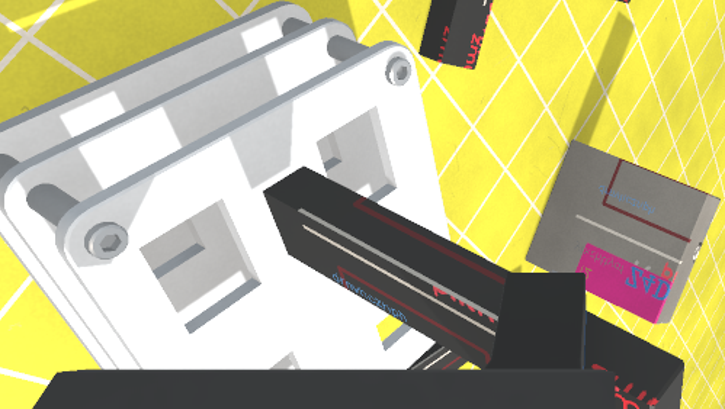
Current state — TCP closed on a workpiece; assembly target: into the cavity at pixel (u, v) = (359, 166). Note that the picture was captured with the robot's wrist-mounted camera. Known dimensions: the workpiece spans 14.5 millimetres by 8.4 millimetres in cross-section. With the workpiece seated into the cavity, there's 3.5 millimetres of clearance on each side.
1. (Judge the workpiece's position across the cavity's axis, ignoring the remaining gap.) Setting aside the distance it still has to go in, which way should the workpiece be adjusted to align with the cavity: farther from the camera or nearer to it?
Farther

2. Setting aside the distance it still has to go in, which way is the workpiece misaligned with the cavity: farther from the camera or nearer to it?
Nearer

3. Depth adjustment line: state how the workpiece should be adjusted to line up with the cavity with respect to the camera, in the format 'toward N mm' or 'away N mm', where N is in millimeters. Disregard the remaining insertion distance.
away 19.2 mm

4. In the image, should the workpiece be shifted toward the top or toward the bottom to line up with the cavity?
Toward the top
